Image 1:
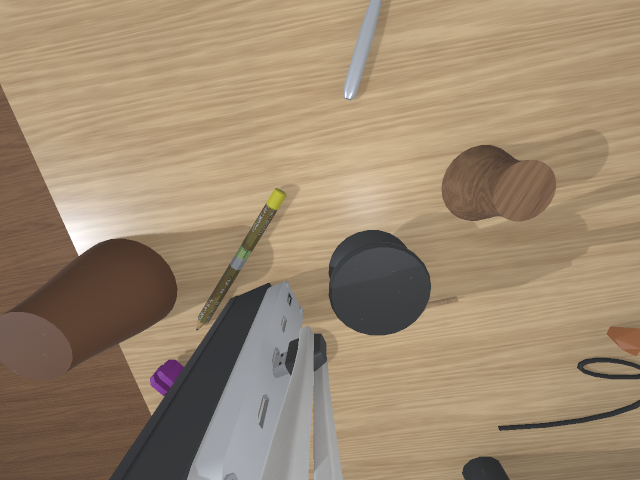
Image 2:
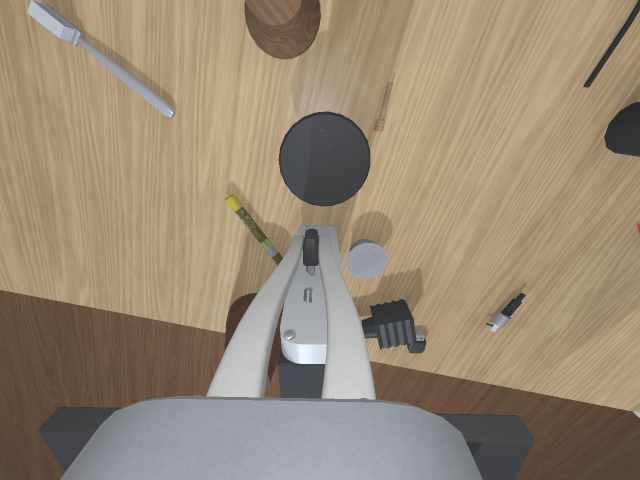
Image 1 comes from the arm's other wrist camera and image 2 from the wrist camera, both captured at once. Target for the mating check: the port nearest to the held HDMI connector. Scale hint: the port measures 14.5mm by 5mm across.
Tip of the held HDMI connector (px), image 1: (275, 365)
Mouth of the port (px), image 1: (275, 357)
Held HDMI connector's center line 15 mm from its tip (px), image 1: (301, 355)
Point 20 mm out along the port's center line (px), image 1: (309, 344)
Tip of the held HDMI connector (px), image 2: (311, 270)
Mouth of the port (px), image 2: (309, 267)
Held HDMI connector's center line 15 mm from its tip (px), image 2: (311, 251)
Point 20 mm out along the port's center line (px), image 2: (309, 241)
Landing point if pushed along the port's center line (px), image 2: (311, 270)
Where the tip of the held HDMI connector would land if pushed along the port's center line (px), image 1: (275, 365)

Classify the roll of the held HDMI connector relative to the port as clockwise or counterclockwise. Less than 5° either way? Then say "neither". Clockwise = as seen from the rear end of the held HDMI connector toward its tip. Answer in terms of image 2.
neither

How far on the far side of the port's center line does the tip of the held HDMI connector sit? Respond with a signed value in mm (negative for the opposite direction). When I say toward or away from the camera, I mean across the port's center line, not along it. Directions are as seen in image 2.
-4

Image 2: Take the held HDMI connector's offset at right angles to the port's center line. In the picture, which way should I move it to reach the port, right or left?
left
